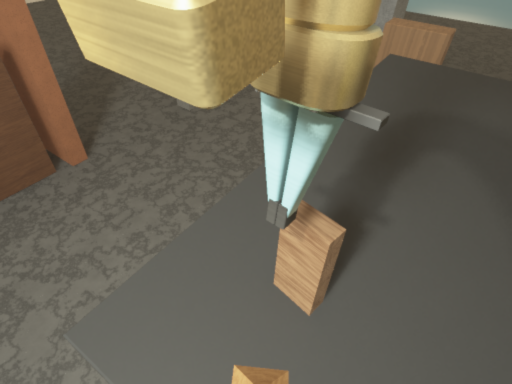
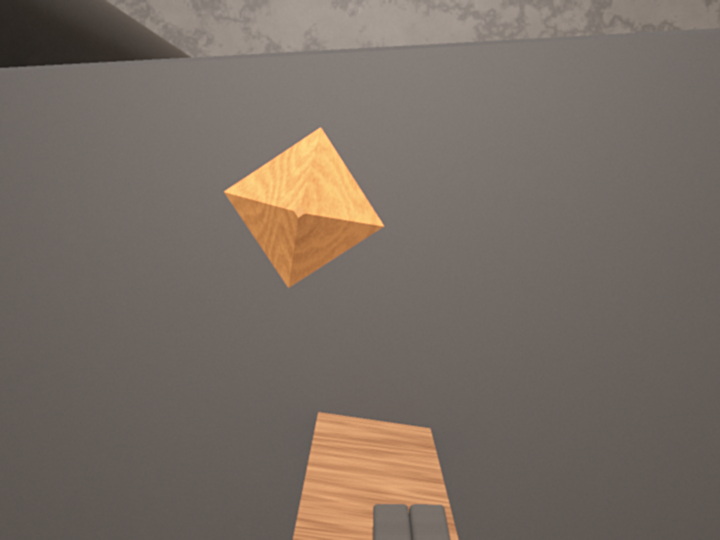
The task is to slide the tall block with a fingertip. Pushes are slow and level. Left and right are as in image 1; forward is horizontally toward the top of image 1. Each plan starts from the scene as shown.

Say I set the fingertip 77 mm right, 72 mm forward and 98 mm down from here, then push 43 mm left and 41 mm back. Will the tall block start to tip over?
Yes

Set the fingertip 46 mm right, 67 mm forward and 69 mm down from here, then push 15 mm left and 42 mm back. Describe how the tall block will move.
It starts to tip over.

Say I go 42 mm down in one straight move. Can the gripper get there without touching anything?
Yes
